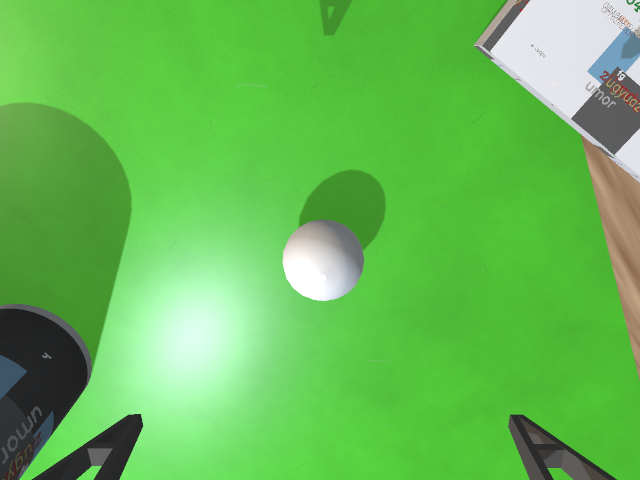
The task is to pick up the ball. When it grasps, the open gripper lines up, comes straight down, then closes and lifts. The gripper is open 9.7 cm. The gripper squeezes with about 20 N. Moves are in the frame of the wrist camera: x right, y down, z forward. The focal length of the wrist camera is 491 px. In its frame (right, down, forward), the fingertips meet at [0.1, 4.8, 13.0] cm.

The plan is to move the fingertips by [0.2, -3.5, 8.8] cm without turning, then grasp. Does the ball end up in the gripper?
Yes.

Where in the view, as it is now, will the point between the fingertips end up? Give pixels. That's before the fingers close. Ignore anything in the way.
[327, 268]

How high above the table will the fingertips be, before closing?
2.0 cm
